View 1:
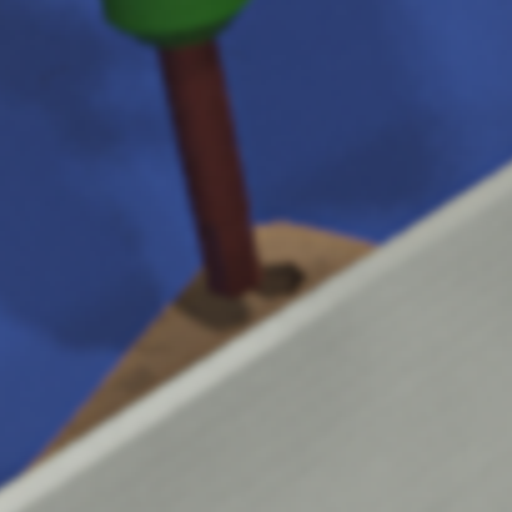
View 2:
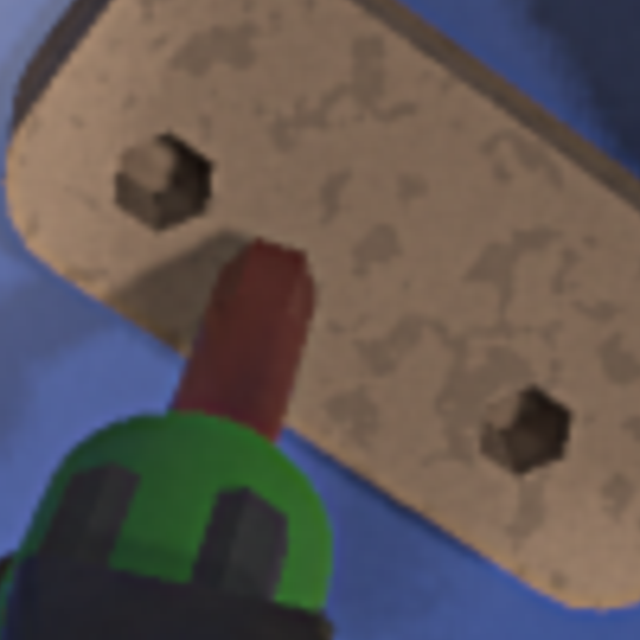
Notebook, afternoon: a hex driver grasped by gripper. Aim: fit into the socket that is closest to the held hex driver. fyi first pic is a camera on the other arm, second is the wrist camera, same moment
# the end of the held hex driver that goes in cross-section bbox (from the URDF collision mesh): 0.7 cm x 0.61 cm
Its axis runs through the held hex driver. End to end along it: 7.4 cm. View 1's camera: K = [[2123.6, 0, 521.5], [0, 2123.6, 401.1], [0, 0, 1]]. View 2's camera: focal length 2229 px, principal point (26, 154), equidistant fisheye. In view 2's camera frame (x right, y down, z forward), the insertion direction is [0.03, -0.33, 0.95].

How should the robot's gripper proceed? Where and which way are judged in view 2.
Swing the hex driver's rear end 12° to the right, pivoting on its tip. Turn it 22° clockwise, as seen from its rear end. Move the hex driver 6.3 mm to the left and 6.1 mm nearer to the camera. Then push it straight in.
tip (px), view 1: (236, 287)
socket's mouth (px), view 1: (276, 280)
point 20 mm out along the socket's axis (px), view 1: (258, 145)
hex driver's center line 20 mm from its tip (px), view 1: (204, 130)
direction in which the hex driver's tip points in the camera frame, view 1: [0.11, 0.85, 0.52]
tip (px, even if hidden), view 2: (270, 280)
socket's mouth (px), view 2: (163, 183)
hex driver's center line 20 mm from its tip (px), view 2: (226, 416)
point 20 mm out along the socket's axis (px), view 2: (173, 292)
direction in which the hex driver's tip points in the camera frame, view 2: [0.23, -0.36, 0.90]
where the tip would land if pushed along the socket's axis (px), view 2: (264, 250)
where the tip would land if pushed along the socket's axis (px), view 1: (242, 324)
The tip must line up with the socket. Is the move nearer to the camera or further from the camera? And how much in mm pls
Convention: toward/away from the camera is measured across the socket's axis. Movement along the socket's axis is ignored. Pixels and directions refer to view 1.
further, 7.4 mm
